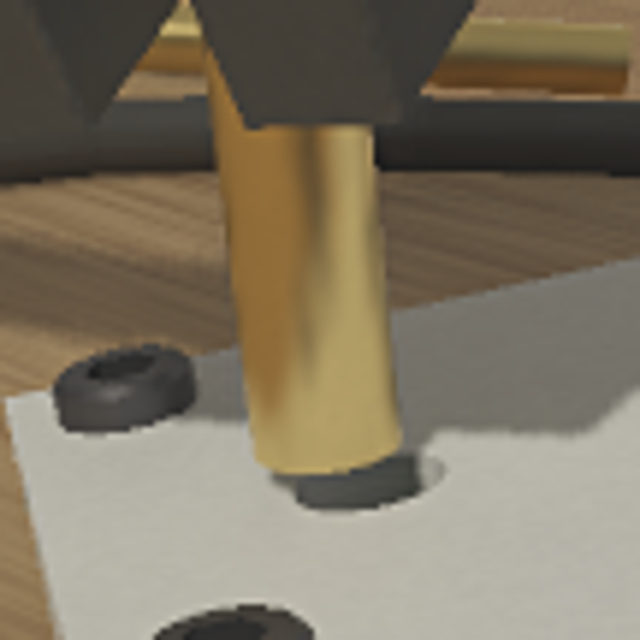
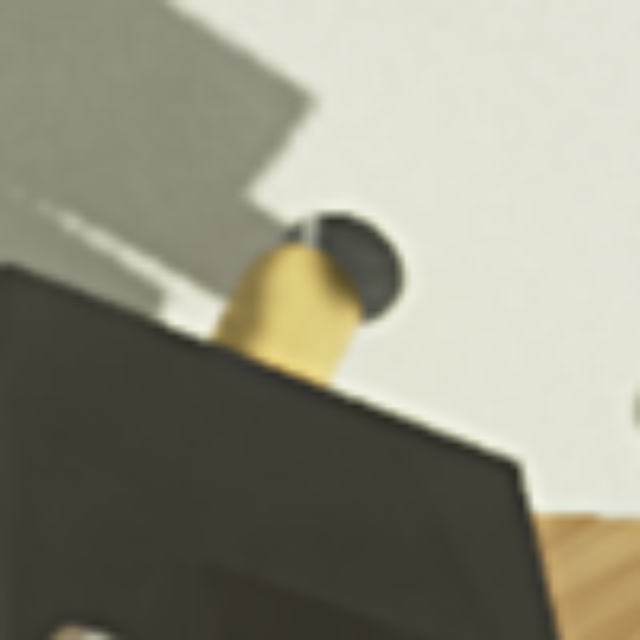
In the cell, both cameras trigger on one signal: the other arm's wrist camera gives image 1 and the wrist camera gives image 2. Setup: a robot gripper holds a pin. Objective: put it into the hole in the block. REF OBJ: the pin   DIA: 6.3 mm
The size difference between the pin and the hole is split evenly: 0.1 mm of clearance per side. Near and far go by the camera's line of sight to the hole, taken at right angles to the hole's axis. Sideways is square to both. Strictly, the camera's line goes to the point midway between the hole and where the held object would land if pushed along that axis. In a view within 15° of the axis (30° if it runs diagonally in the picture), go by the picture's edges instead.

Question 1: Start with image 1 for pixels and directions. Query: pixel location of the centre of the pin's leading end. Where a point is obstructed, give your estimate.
(327, 445)
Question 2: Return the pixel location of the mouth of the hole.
(369, 481)
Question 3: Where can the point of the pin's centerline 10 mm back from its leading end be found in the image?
(301, 214)
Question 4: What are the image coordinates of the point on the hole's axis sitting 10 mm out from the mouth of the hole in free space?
(331, 250)
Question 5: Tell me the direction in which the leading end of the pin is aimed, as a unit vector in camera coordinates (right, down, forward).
[0.15, 0.86, 0.48]
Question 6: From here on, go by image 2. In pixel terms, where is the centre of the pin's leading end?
(299, 304)
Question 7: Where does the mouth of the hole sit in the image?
(341, 269)
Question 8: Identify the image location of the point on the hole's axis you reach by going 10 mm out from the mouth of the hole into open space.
(281, 380)
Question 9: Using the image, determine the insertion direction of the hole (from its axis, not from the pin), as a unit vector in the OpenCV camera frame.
[0.30, -0.59, 0.75]
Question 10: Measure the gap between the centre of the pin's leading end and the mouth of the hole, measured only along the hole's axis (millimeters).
1.3
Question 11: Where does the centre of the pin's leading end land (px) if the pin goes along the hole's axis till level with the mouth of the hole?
(307, 290)
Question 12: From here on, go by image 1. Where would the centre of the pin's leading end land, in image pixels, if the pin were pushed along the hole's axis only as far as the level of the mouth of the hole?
(332, 473)
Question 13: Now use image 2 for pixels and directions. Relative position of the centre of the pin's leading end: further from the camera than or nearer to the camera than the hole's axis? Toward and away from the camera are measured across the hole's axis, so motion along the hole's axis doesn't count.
further
